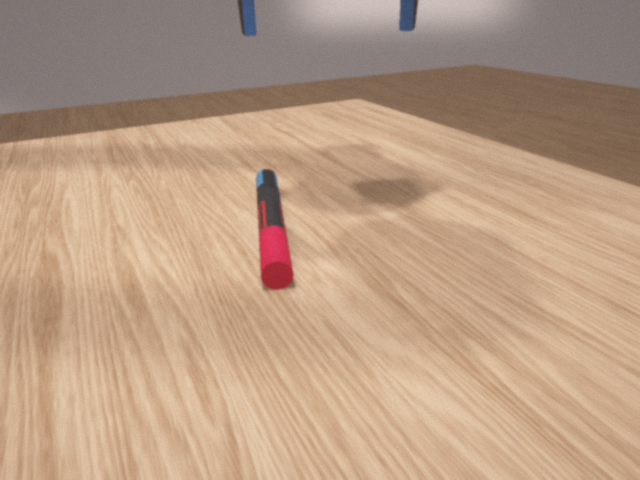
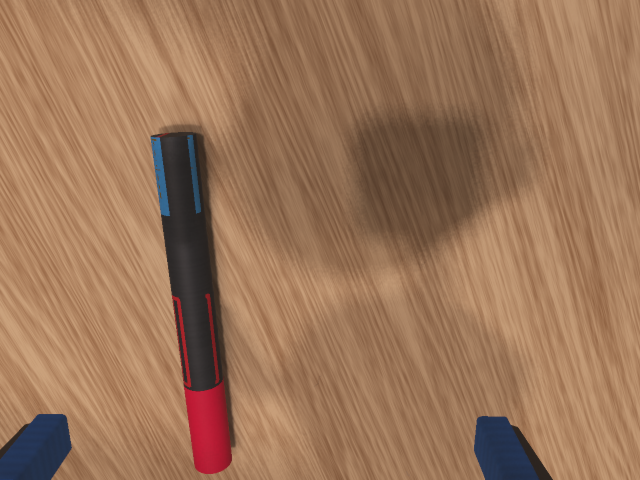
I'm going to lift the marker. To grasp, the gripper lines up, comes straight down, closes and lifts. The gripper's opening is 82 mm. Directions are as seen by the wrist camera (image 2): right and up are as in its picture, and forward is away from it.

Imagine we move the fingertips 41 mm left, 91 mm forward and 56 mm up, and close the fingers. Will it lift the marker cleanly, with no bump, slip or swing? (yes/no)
yes

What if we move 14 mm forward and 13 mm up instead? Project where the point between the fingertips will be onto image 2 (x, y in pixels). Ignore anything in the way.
[277, 354]

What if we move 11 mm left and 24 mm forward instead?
[235, 397]

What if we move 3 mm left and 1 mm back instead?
[257, 434]

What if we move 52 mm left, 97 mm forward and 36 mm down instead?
[157, 436]

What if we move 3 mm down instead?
[271, 448]

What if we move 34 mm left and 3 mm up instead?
[106, 419]

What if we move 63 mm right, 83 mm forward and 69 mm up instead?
[469, 154]

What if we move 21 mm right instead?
[374, 432]
